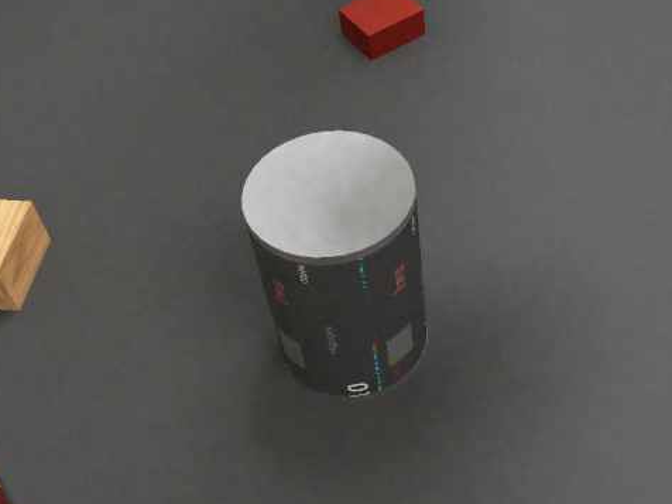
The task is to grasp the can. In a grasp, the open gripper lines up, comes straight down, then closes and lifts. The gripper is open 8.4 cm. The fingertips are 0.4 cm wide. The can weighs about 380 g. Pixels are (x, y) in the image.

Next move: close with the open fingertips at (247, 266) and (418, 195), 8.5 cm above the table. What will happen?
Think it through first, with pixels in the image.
Way in: clear.
The fingers overlap it by 2.5 cm from their tips.
Width at the pads: 7.3 cm
Once gripped, the pads press on it head-on.
Weight: about 380 g
Center of mass: (342, 271), 0.0 cm horizontally from the middle of where it's gripped
The pads can hold that.
Answer: It's held firmly, and lifts cleanly.
